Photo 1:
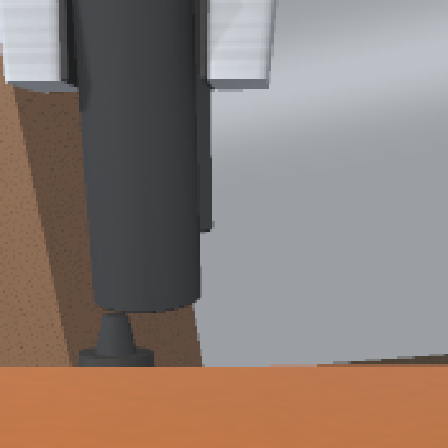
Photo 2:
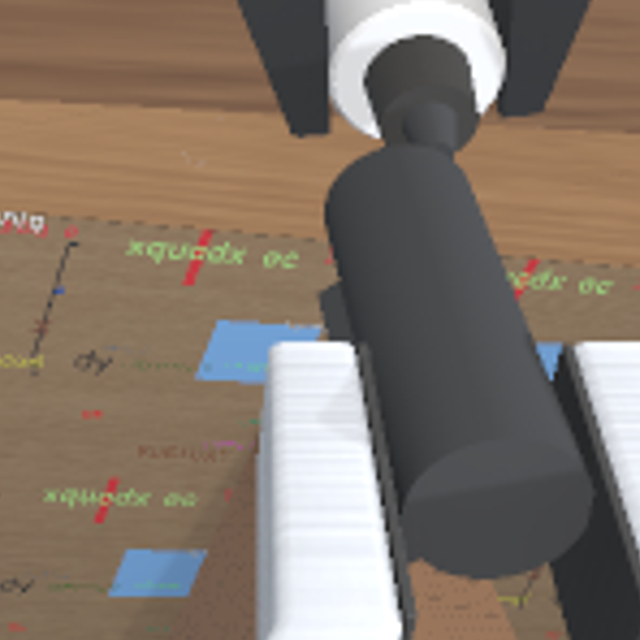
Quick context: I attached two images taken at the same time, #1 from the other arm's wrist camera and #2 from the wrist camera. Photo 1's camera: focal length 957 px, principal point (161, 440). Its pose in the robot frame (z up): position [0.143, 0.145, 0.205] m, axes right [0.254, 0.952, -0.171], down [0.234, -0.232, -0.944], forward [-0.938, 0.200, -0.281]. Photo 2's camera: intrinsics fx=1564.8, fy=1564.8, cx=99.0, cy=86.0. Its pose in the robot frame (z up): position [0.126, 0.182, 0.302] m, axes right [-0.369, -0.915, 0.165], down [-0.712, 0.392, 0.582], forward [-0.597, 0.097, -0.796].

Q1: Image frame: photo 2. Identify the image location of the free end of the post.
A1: (437, 156)
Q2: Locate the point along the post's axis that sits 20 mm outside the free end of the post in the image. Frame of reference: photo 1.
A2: (112, 163)
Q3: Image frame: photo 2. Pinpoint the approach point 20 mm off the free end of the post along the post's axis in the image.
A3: (475, 298)
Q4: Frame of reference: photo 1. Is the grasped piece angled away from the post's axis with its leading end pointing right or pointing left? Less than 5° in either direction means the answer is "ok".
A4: ok
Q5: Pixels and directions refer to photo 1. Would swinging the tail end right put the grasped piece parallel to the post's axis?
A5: Yes
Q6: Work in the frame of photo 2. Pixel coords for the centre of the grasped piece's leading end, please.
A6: (397, 205)
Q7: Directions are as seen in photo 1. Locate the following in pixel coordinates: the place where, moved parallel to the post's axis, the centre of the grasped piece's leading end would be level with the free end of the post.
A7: (147, 309)
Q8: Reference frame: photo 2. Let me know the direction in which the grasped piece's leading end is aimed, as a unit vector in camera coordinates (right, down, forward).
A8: [-0.02, -0.50, 0.86]
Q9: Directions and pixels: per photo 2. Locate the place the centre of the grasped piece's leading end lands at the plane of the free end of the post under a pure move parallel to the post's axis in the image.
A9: (395, 195)
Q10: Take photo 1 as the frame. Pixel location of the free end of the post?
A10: (115, 314)
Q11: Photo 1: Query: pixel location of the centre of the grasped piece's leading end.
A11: (147, 298)
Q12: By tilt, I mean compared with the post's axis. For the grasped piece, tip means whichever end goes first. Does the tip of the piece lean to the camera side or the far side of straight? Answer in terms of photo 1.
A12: It leans to the far side, by 7°.
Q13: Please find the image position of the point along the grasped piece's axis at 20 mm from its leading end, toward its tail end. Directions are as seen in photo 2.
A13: (438, 330)
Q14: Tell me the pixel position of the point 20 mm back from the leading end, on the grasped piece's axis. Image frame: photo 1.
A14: (140, 153)
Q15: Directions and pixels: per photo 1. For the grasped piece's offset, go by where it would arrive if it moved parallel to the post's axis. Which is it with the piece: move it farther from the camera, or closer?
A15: Move it closer to the camera, 5 mm.
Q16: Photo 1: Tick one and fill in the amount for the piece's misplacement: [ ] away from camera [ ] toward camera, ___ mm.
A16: Away from camera, 5 mm
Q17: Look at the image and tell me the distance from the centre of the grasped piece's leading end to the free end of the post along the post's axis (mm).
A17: 2
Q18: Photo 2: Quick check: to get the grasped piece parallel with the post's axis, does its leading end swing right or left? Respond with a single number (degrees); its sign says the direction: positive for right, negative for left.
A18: 3
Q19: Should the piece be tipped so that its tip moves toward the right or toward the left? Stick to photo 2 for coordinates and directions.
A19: Its tip should move toward the right.
